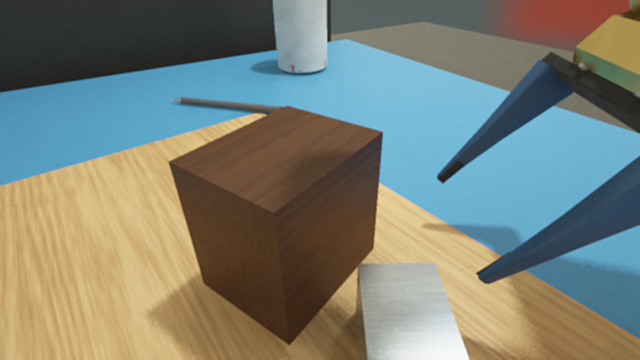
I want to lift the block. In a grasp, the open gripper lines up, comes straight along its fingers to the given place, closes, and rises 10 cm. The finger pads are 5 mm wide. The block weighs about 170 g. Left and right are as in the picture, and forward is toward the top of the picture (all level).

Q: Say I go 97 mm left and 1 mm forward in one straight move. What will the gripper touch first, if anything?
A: The hammer
